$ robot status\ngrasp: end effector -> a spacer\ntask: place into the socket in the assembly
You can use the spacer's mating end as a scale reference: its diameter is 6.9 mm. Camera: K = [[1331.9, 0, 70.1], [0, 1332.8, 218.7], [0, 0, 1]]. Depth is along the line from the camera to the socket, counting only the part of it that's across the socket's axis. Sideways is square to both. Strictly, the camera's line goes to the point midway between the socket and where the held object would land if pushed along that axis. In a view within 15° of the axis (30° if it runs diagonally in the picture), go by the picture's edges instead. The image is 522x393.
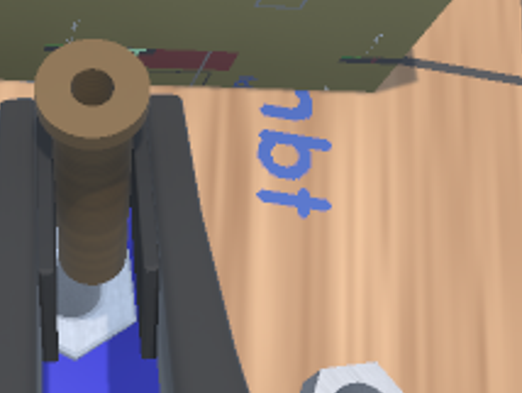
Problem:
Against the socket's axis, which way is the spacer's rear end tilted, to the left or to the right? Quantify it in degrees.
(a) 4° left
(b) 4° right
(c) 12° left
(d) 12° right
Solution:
c
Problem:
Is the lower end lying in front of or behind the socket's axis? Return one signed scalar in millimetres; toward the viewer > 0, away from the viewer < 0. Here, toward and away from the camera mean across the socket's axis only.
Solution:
+0.8
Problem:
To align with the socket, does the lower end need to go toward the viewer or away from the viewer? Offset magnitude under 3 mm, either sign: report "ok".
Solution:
ok
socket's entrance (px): (70, 284)
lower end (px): (92, 253)
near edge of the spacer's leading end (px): (77, 281)
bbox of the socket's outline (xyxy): [38, 254, 102, 316]
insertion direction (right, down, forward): [-0.18, 0.37, 0.91]
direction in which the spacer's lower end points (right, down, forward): [0.01, 0.45, 0.89]
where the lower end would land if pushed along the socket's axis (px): (70, 292)
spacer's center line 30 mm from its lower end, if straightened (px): (164, 125)
